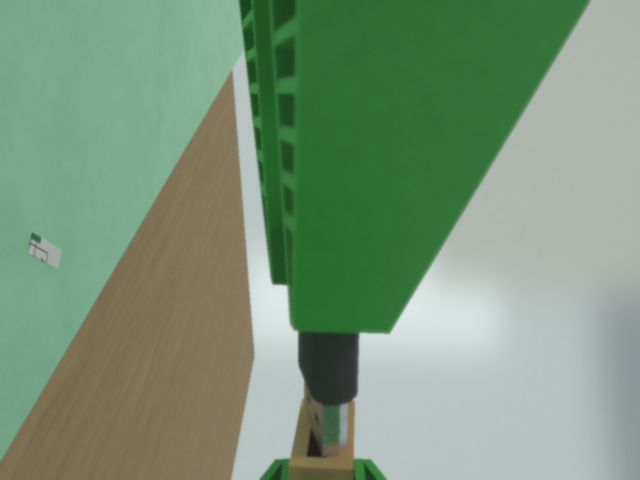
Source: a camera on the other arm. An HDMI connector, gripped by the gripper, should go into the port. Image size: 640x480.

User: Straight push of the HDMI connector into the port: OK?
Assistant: Not yet. Turn the HDMI connector 17 degrees clockwise, as seen from its tail end. Then push it straight in.

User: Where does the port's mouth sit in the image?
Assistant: [325, 430]

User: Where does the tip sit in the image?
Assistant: [325, 429]

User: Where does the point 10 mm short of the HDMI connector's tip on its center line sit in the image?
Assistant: [326, 374]

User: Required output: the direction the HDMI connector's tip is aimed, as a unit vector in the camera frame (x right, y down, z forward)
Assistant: [-0.01, 0.97, 0.26]

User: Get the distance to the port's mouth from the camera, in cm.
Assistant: 9.7 cm

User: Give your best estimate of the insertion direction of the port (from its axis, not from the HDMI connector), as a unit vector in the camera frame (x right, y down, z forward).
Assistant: [-0.01, 0.97, 0.26]

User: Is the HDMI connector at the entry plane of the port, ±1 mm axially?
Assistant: yes

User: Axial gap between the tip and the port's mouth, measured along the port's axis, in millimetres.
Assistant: 0 mm

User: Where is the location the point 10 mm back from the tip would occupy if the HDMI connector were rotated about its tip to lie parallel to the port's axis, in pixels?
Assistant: [326, 374]

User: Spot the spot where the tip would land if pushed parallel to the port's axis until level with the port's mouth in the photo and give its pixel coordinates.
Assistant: [325, 430]
